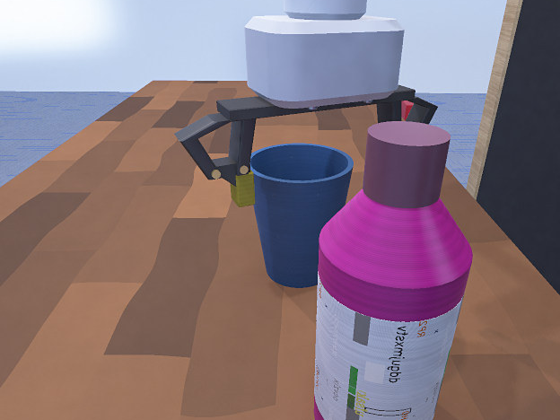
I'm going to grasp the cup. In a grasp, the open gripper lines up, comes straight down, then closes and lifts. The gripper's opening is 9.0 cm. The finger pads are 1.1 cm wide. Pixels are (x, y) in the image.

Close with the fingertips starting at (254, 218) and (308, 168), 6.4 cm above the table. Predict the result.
It's held firmly, and lifts cleanly.
